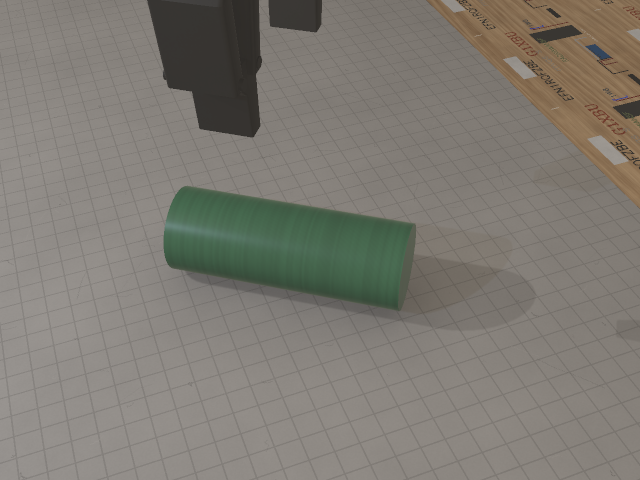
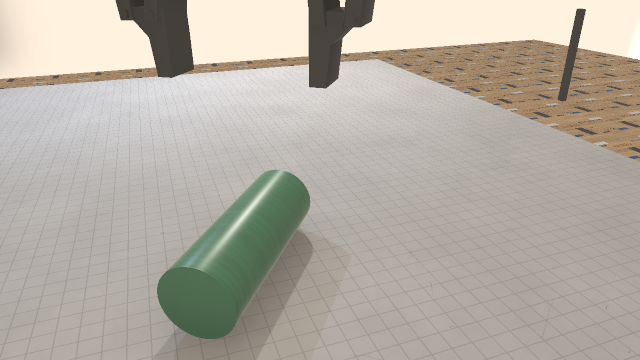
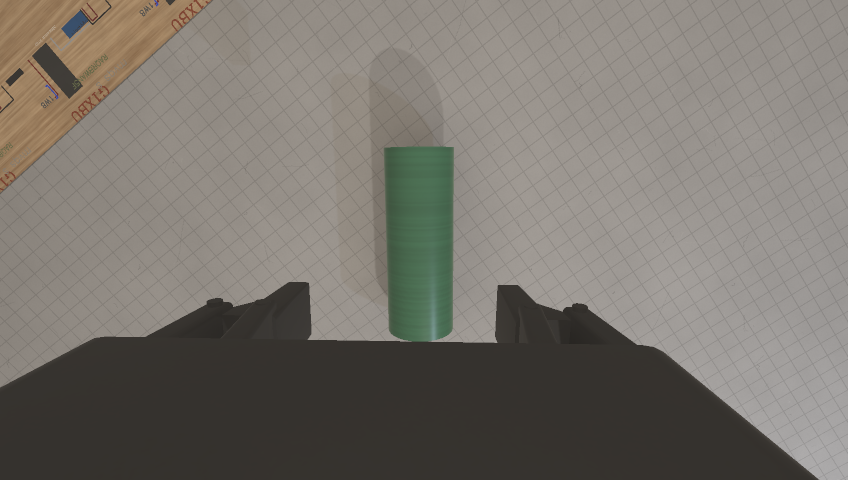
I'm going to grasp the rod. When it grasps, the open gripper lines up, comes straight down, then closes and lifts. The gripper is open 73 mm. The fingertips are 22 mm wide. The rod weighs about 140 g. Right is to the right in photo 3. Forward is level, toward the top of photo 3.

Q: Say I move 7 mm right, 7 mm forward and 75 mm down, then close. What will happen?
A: It slips out as the fingers close.

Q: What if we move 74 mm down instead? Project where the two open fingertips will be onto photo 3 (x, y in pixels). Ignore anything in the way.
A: (348, 261) and (475, 263)

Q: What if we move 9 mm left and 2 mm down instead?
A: (289, 307) and (472, 309)
